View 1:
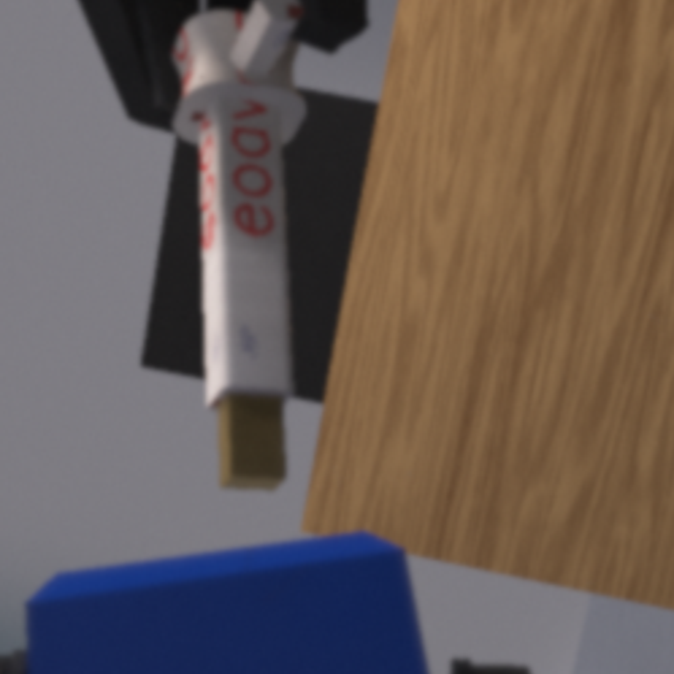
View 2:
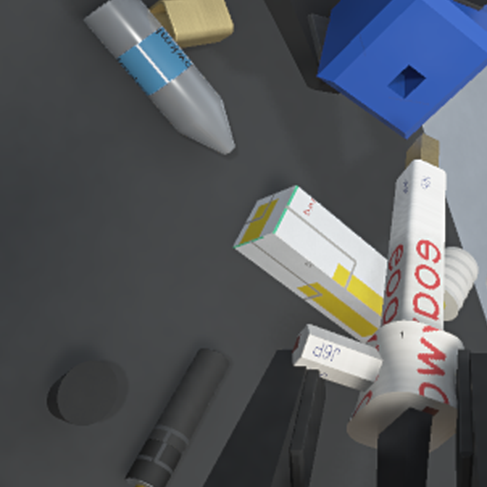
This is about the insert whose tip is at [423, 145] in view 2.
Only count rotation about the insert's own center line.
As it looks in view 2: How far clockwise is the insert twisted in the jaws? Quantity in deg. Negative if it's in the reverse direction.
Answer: 30
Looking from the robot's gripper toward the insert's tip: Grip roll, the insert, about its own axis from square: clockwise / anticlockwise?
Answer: clockwise
